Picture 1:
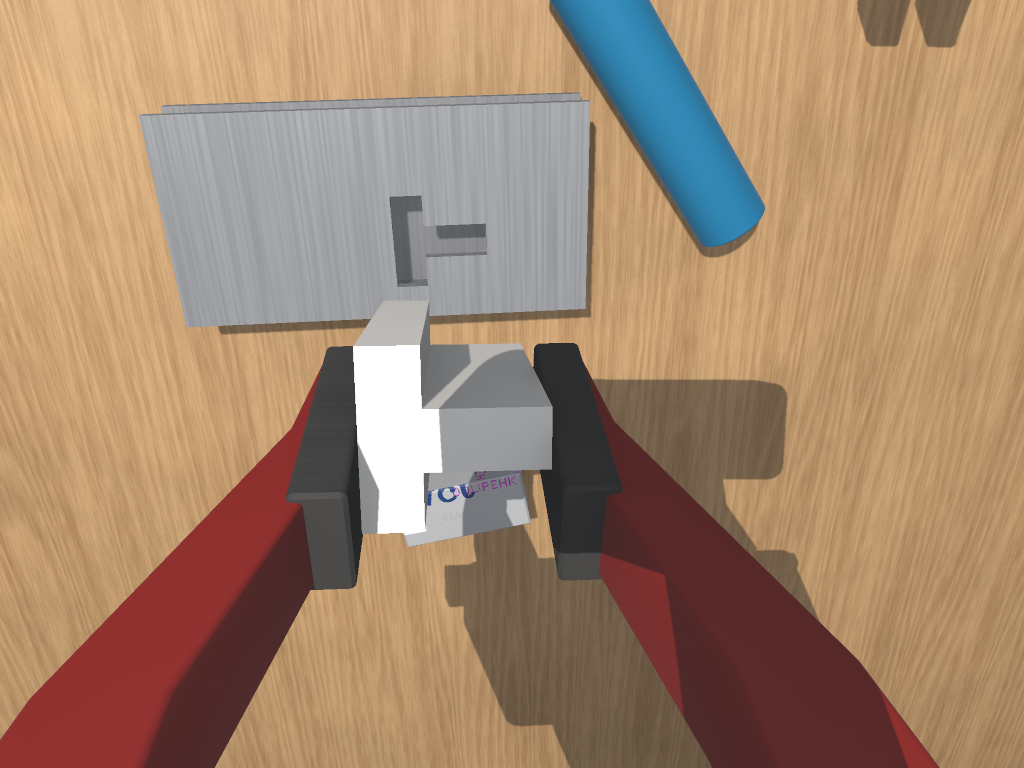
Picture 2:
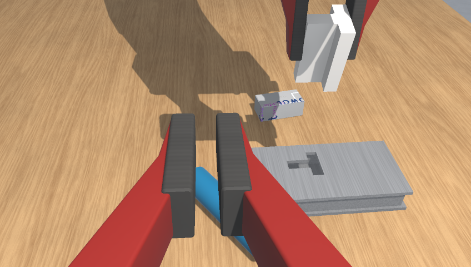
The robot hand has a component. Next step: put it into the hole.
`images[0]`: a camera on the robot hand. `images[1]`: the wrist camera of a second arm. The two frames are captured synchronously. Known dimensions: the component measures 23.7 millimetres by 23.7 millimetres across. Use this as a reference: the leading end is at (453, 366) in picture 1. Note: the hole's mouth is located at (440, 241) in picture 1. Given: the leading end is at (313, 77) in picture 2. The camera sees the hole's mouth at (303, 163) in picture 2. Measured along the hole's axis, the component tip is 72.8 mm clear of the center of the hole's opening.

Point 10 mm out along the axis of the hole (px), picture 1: (439, 252)
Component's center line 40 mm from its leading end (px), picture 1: (455, 431)
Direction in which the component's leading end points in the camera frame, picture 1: [-0.08, -0.23, 0.97]
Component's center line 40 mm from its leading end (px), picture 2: (327, 24)
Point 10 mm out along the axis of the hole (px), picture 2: (305, 153)
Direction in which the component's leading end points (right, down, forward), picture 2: [-0.03, 0.59, 0.81]
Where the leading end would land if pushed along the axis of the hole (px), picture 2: (299, 162)
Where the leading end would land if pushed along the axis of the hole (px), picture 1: (452, 245)
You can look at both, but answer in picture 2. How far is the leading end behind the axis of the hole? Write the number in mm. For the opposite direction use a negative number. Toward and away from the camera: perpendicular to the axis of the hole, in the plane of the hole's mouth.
0.3
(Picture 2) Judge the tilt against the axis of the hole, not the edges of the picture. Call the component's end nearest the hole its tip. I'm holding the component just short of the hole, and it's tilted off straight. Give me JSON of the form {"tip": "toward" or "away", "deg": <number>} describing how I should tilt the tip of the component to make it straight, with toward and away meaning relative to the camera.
{"tip": "toward", "deg": 13}
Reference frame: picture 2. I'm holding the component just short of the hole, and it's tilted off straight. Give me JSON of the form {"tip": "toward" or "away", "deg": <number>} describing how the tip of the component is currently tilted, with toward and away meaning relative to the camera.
{"tip": "away", "deg": 13}
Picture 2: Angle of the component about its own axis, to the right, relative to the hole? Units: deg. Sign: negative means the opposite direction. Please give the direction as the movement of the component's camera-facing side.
-2
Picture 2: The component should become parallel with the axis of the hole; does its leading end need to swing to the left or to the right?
Right
